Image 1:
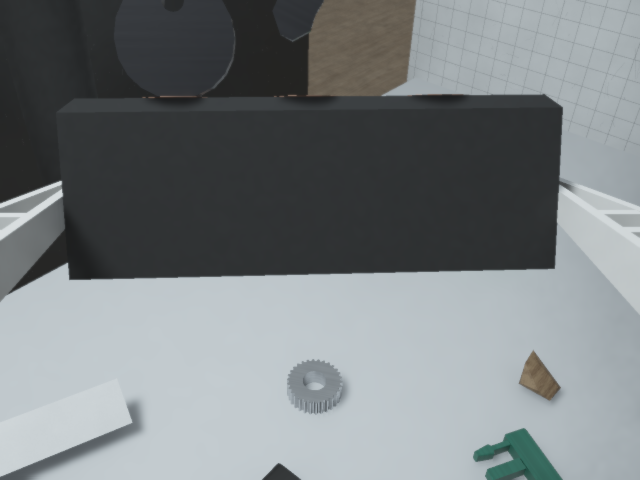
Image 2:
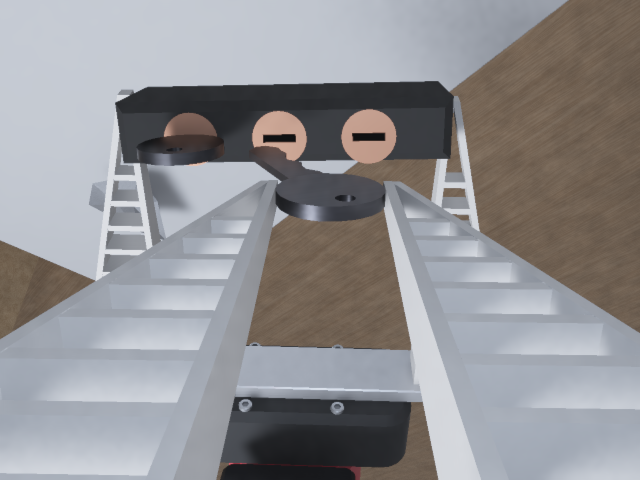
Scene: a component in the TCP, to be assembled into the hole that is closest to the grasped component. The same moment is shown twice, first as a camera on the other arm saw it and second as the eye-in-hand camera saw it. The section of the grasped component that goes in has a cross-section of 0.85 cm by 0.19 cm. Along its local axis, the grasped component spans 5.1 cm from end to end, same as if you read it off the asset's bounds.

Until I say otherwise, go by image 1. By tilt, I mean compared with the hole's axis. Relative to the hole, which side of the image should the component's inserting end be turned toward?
Right
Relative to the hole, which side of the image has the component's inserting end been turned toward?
Left
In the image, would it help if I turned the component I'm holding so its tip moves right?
Yes
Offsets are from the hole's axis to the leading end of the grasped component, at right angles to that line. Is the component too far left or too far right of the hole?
left
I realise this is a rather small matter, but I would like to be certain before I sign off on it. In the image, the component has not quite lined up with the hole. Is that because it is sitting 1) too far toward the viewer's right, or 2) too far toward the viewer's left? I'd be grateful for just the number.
2
